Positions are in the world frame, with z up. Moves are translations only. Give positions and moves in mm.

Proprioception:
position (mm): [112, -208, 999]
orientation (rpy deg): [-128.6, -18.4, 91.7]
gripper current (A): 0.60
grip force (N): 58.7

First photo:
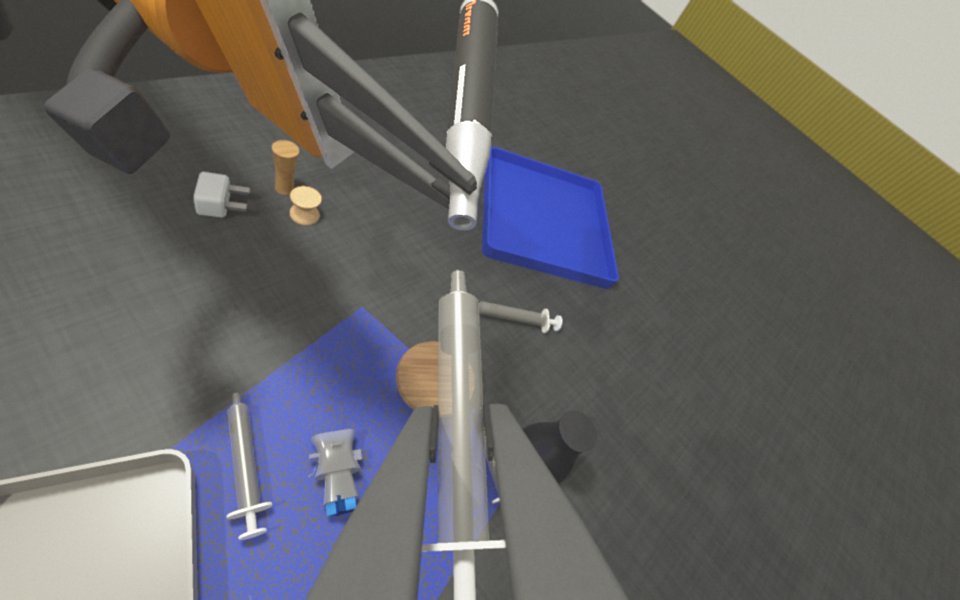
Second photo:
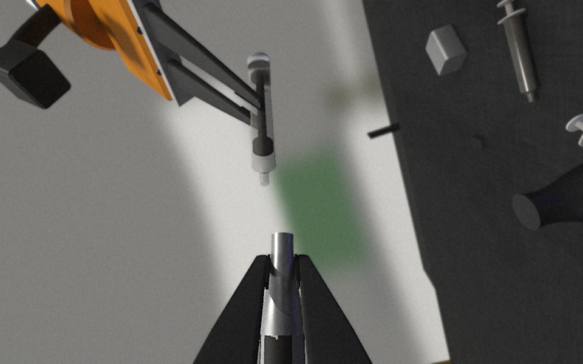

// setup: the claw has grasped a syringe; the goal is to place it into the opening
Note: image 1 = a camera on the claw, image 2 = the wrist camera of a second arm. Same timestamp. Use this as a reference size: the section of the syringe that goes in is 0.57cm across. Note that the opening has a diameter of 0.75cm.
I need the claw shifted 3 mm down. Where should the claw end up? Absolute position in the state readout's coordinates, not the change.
[112, -208, 996]

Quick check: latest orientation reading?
[-128.6, -18.4, 91.7]
